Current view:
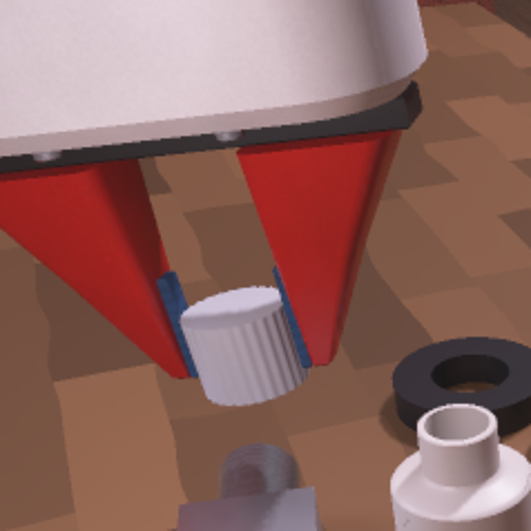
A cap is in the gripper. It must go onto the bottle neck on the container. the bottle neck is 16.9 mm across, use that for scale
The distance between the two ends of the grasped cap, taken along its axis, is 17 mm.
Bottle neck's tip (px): (456, 423)
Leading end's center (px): (258, 381)
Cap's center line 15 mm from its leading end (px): (236, 316)
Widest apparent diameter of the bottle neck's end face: 80 px
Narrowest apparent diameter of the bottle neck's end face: 41 px
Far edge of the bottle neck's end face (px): (451, 403)
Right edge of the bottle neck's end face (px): (496, 418)
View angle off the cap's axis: 67 degrees
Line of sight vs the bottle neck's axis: 59 degrees
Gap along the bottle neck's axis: 5.2 mm
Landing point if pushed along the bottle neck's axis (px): (262, 402)
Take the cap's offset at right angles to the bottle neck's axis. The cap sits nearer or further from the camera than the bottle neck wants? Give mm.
Further, 19.5 mm.
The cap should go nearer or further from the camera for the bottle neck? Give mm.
Nearer, 19.5 mm.
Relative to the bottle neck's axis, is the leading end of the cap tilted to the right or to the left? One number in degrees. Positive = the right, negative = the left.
6
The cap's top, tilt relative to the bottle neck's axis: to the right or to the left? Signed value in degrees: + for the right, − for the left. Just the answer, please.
-6
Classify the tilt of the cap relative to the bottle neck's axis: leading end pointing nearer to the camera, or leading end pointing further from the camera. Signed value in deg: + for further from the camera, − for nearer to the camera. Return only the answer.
-5
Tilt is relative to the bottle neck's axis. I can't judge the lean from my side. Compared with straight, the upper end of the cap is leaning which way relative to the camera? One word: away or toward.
away
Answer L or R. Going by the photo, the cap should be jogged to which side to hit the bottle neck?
R
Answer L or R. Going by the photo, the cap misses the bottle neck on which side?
L
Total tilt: 8 degrees
